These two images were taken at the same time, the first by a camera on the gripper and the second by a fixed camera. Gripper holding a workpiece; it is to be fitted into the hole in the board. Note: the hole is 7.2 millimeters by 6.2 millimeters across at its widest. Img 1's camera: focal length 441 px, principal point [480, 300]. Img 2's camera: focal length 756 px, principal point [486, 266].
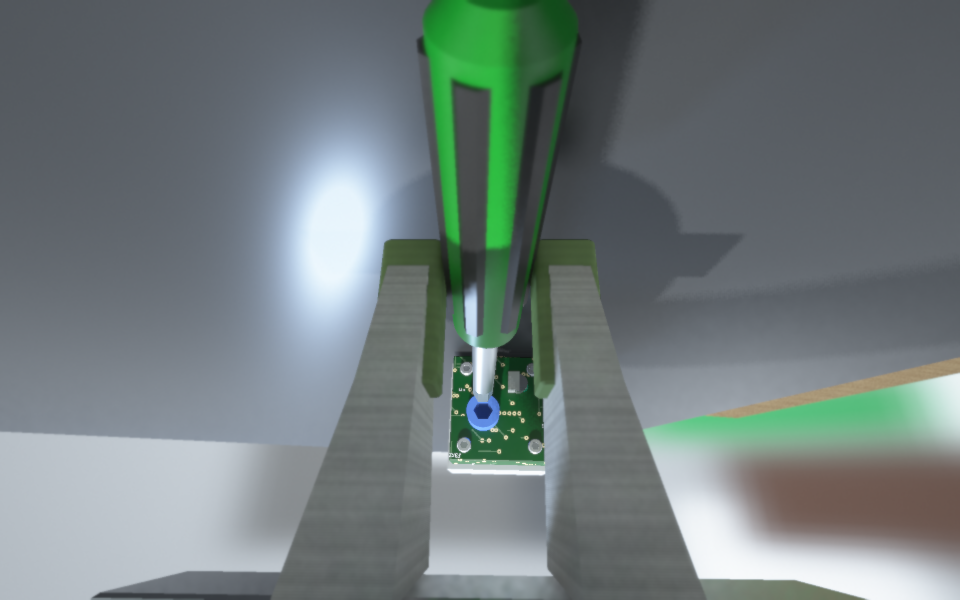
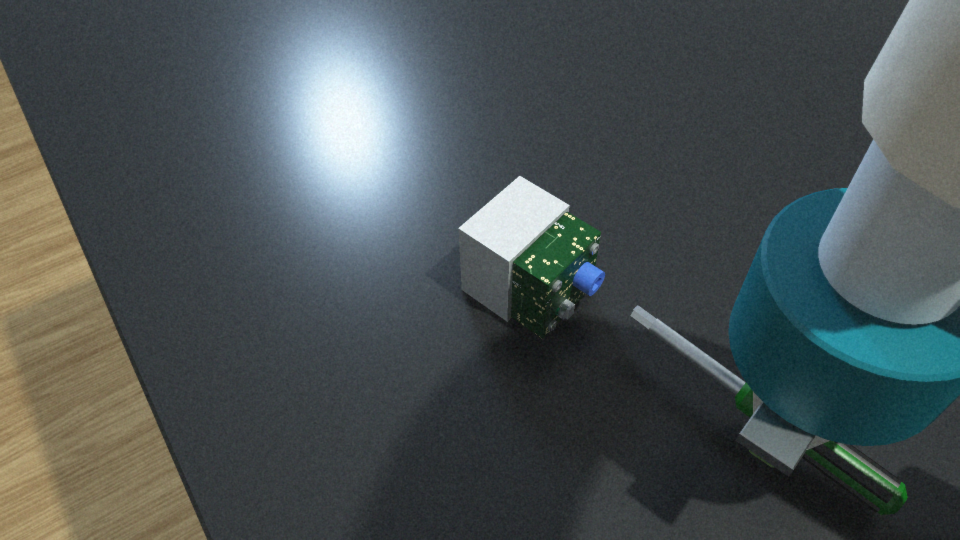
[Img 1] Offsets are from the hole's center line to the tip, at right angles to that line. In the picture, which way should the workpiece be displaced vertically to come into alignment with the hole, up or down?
Down

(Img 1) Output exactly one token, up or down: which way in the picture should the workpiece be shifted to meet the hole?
down

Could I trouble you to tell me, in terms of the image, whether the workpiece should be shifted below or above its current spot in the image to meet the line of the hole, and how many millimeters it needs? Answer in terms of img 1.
Below, 1.8 mm

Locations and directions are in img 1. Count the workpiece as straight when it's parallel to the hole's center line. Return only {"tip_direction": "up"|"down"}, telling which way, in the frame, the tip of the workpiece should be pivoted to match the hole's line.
{"tip_direction": "up"}

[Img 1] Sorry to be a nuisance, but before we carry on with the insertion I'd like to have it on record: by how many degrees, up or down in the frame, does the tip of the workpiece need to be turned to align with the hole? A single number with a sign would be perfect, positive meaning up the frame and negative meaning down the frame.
+5°

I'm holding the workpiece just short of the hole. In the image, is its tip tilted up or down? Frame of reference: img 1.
Down
